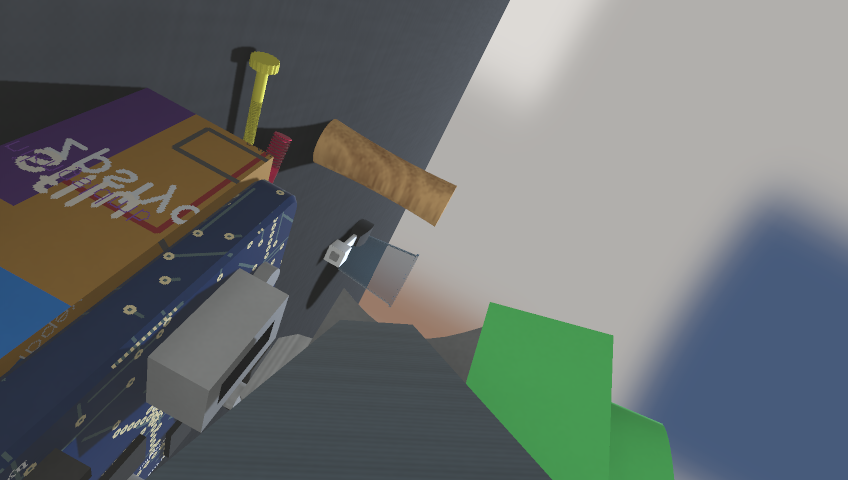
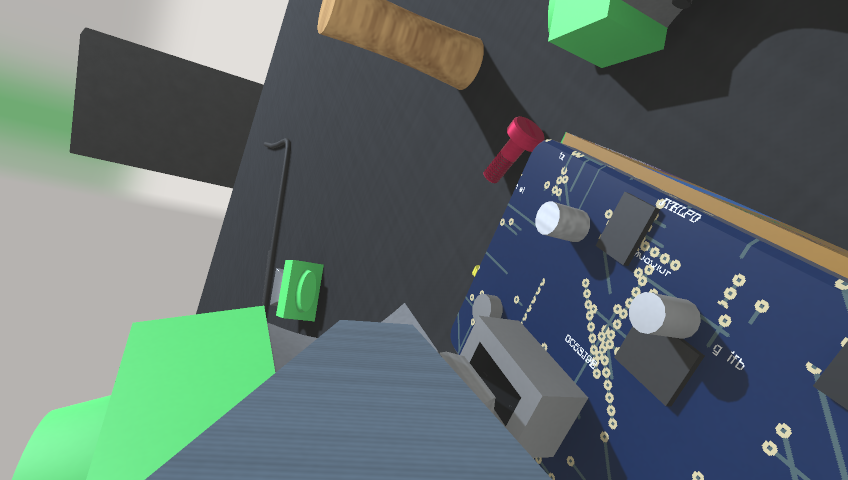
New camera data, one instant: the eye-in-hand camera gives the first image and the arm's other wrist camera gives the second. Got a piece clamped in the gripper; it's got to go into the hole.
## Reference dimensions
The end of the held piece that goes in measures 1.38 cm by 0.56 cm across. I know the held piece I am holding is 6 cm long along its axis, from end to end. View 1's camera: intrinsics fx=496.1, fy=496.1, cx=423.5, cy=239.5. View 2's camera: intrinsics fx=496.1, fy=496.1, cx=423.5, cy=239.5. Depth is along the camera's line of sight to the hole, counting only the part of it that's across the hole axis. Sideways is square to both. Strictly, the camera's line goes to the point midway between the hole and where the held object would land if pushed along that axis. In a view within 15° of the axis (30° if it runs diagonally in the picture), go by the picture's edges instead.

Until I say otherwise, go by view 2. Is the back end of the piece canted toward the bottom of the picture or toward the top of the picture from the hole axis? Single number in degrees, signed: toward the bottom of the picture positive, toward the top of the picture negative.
13
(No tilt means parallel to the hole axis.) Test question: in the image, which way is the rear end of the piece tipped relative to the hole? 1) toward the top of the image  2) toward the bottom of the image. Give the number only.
2
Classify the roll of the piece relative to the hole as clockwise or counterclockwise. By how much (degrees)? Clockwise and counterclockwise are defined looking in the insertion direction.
counterclockwise, 5°
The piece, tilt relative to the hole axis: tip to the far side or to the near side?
near side
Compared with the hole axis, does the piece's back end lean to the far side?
yes
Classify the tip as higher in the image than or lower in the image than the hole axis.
lower
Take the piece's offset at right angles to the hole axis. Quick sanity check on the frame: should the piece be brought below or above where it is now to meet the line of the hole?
Above
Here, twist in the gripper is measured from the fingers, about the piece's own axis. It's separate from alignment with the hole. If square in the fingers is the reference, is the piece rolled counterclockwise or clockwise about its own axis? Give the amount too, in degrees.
counterclockwise, 10°
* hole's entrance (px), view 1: [247, 360]
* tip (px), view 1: [262, 373]
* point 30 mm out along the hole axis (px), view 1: [413, 452]
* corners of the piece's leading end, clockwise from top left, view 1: [278, 337], [282, 354], [244, 411], [239, 395]
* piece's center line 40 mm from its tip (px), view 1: [514, 456]
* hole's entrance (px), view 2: [491, 381]
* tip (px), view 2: [477, 386]
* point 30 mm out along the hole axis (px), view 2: [318, 372]
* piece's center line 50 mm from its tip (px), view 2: [126, 462]
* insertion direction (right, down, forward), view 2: [0.86, 0.18, 0.48]
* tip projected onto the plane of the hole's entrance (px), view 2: [493, 387]
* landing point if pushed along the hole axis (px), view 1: [244, 363]
